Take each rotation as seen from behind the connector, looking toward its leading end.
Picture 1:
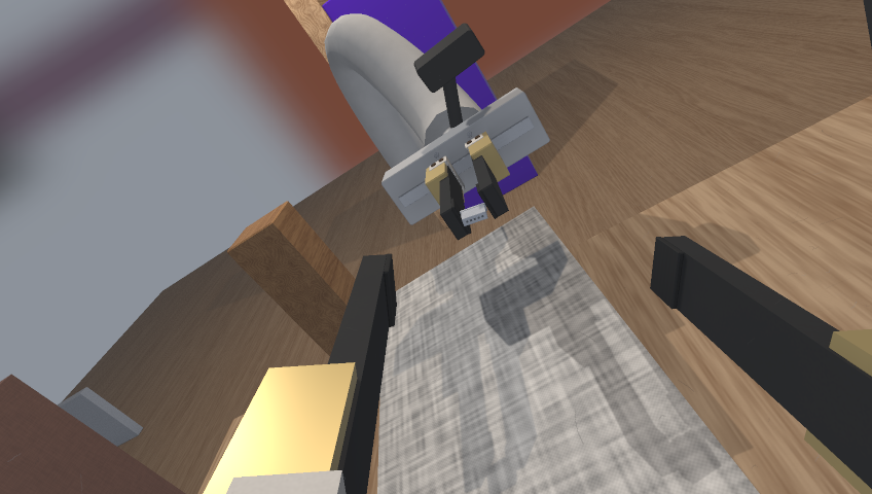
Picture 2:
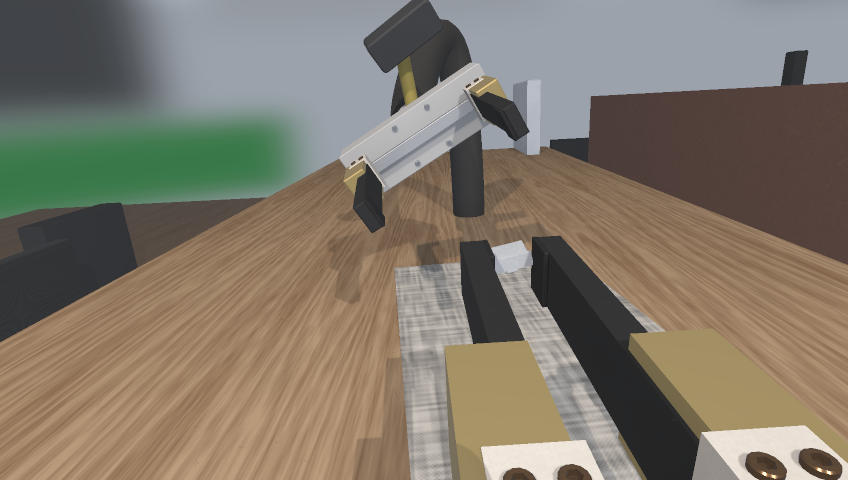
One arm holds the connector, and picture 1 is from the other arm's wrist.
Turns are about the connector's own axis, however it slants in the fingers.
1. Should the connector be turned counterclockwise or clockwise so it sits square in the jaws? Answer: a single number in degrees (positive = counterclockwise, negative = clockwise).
-12
